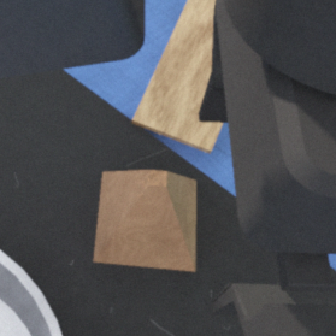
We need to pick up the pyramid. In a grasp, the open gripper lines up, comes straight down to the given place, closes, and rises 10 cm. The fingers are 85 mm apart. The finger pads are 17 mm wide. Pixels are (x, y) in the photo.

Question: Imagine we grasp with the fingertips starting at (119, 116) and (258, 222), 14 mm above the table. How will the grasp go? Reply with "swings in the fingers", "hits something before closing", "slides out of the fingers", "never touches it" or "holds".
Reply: slides out of the fingers
